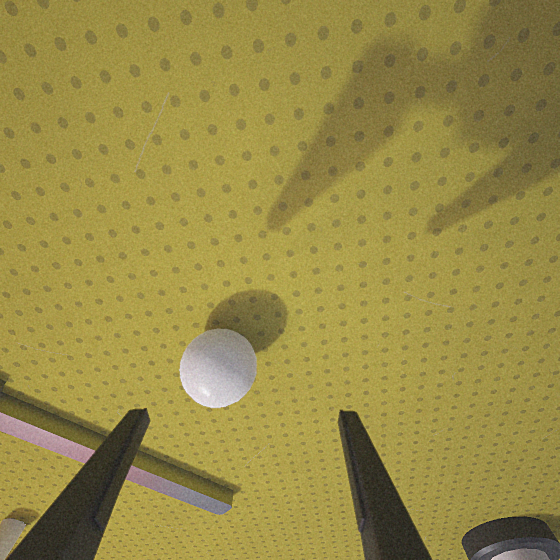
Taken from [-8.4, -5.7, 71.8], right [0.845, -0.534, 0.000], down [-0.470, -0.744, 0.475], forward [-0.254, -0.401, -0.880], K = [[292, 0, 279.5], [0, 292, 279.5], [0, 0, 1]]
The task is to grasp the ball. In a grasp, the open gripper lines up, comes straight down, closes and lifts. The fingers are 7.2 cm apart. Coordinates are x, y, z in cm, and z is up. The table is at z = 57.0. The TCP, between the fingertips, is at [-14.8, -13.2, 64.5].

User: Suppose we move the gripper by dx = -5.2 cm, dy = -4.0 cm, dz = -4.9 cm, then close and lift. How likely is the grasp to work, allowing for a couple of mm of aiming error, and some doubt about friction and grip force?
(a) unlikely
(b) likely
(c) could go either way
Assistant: a

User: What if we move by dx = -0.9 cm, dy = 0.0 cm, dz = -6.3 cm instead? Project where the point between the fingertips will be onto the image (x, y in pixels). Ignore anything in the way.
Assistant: [242, 324]

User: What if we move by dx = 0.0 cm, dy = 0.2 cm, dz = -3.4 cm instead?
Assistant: [248, 350]

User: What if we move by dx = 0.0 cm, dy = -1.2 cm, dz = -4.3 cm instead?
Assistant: [265, 354]

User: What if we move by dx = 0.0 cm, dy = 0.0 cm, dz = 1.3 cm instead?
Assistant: [239, 448]
